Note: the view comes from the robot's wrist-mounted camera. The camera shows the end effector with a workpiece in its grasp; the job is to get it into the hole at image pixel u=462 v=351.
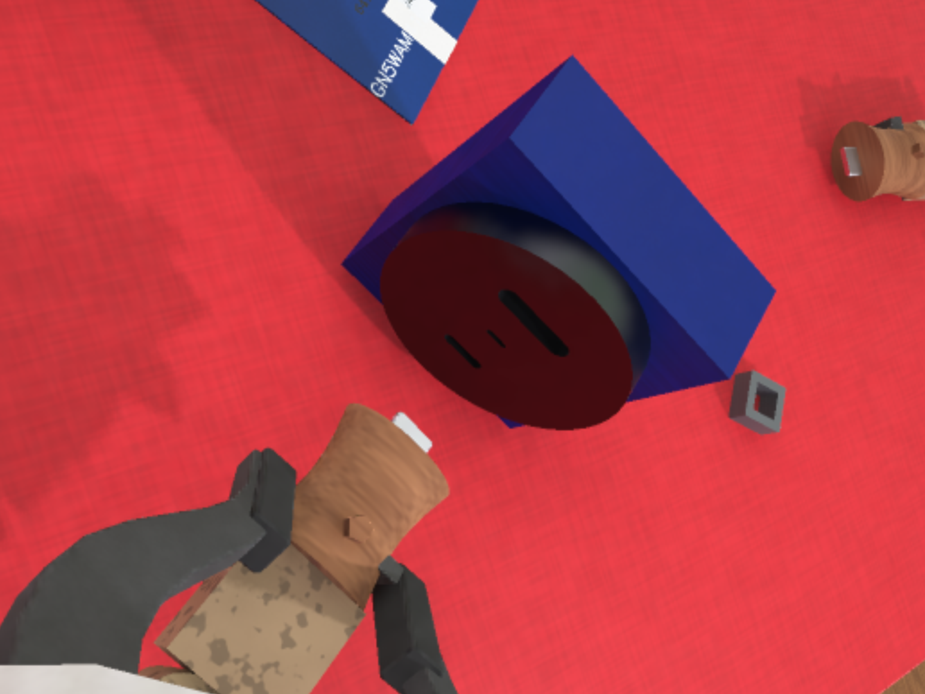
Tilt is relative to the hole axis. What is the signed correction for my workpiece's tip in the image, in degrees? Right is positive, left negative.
-3°
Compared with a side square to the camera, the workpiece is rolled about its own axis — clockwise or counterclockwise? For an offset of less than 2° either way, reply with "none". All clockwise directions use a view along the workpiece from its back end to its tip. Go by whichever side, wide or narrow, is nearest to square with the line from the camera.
Clockwise
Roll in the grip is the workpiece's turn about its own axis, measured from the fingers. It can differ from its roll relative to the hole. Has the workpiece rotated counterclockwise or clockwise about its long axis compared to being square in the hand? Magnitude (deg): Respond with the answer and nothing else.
Counterclockwise, 1°
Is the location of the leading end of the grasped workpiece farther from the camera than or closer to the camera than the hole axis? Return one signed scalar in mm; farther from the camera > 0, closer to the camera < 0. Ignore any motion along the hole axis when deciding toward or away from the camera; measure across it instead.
-13.9
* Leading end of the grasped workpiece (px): x=415, y=428
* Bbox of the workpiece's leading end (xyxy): [397, 411, 433, 444]
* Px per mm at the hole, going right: 4.3
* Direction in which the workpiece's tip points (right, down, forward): [0.60, -0.72, 0.35]
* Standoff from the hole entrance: 30.1 mm
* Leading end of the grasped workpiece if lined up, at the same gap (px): x=396, y=447
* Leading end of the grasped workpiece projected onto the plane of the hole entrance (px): x=485, y=326
